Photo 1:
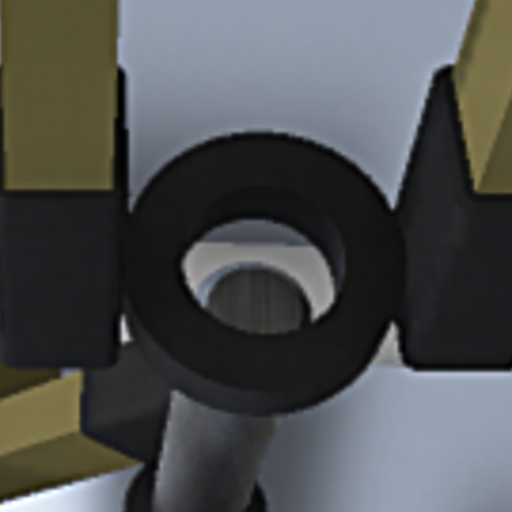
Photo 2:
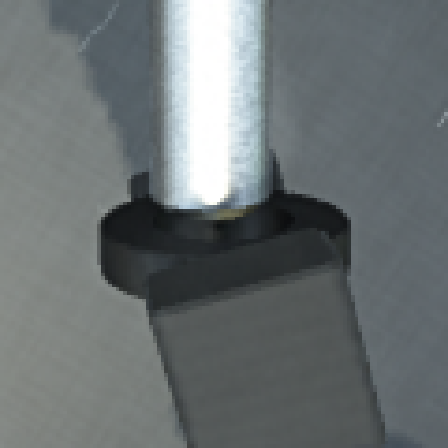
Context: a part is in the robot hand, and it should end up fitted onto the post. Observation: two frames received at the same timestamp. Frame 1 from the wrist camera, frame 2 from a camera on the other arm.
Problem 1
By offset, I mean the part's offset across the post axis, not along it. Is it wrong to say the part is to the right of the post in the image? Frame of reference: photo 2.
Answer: No
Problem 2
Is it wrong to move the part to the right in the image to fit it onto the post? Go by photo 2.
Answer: Yes
